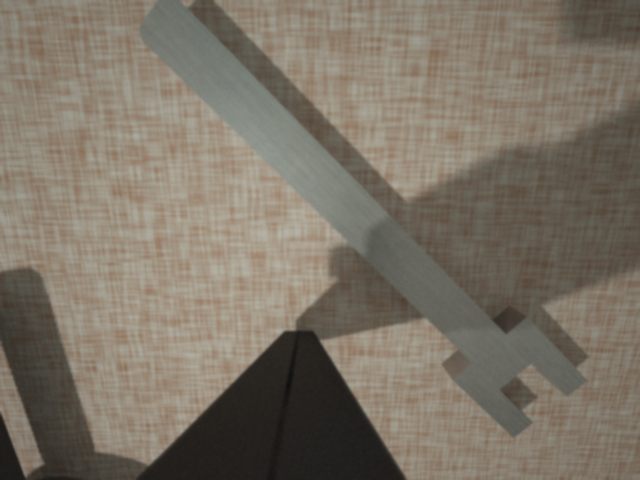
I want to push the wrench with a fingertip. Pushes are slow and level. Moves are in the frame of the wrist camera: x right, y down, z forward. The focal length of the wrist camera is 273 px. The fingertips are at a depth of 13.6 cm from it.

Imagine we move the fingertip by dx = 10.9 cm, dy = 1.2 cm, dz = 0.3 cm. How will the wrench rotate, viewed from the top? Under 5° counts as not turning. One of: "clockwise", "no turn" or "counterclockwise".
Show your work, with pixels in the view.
The push goes from (299, 339) to (515, 362).
In the view, it goes mostly right.
The center of mass is at (391, 252).
The push's line passes below the center of mass.
Pushing right, below the center of mass, turns it counterclockwise.
Answer: counterclockwise
